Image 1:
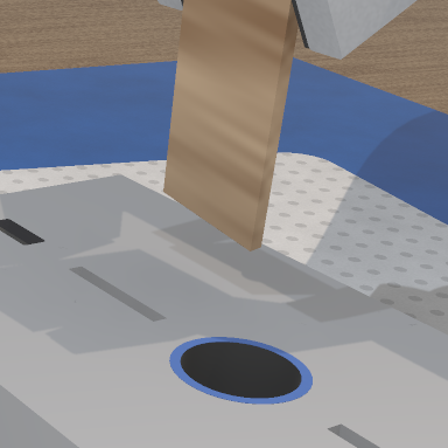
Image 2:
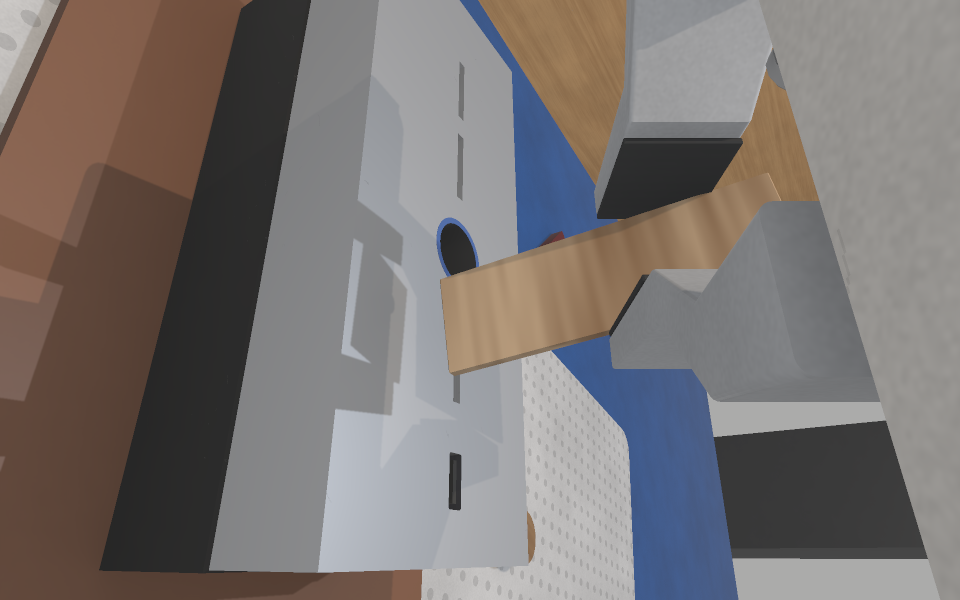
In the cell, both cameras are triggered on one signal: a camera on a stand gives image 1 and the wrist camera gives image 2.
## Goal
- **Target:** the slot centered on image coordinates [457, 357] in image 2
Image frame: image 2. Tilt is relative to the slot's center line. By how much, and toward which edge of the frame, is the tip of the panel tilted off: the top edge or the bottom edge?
3° toward the bottom edge
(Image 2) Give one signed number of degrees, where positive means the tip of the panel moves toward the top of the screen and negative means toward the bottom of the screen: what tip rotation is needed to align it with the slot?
3
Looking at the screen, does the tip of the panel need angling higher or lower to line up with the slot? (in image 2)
Higher
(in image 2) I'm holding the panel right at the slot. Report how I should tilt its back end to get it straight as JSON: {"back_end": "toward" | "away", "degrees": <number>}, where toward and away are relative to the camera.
{"back_end": "toward", "degrees": 11}
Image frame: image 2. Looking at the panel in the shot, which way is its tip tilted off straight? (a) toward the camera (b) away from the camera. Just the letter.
a
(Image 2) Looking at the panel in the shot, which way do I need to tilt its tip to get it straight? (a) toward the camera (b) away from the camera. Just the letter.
b
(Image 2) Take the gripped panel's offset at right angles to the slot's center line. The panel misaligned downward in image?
No
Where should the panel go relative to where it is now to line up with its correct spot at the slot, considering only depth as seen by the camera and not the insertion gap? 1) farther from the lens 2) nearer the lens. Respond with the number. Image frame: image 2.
1
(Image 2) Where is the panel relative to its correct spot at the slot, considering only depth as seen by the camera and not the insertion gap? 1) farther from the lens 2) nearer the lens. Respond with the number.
2
